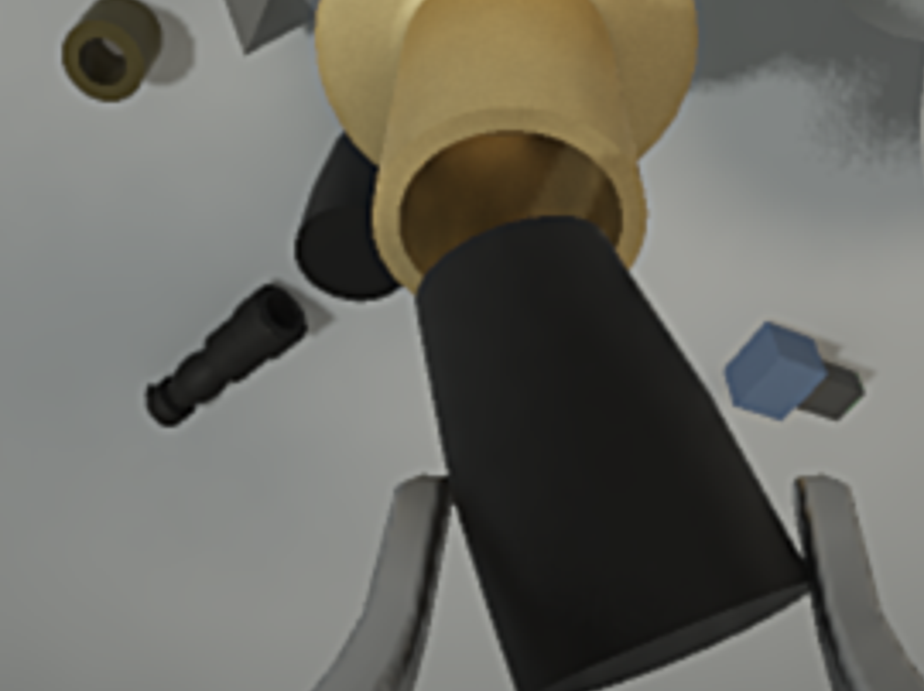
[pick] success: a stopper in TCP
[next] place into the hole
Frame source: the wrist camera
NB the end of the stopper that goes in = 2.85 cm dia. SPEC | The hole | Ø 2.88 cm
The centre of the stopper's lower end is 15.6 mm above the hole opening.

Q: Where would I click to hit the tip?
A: x=513, y=278
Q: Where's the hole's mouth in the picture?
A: x=510, y=226
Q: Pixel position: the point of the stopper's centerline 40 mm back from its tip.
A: x=653, y=610
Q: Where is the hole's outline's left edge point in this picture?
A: x=398, y=228
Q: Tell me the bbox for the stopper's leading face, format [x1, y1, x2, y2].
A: [414, 215, 608, 332]
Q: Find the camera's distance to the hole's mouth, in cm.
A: 12.6 cm
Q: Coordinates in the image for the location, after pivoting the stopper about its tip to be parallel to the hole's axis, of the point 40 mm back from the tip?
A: x=527, y=582
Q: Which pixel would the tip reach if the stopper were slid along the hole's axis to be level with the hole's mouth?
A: x=510, y=198
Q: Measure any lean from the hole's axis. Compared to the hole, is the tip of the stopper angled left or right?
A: Left.
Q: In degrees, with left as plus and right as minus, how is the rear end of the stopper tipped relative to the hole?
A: -17°
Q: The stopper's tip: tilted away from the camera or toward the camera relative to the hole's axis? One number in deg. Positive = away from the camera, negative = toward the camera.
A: -20
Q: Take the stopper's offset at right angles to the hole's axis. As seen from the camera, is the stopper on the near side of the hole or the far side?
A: near
